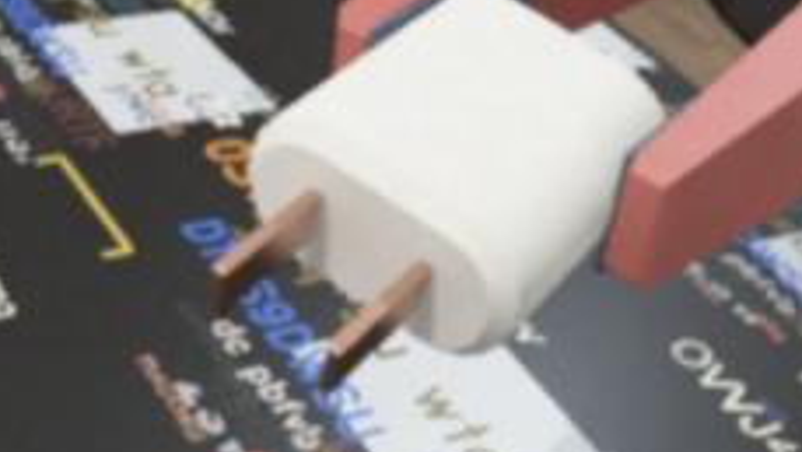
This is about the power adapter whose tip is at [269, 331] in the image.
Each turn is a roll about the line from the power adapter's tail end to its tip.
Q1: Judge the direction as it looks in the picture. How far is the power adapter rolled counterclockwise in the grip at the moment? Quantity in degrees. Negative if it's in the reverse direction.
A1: -9

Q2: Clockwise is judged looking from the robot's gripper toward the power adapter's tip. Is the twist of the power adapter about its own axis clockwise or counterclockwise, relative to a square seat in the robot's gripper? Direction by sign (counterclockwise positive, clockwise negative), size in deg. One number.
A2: 9

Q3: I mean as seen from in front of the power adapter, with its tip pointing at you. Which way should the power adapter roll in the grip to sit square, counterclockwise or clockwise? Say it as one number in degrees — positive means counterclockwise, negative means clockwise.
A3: 9

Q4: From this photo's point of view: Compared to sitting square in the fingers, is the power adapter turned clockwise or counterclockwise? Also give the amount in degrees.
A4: clockwise, 9 degrees
